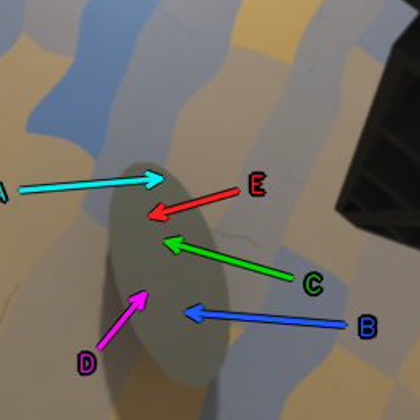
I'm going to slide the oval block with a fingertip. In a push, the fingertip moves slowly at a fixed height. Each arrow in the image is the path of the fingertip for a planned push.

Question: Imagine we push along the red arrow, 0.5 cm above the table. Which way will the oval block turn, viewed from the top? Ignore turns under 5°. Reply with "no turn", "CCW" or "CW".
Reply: CCW
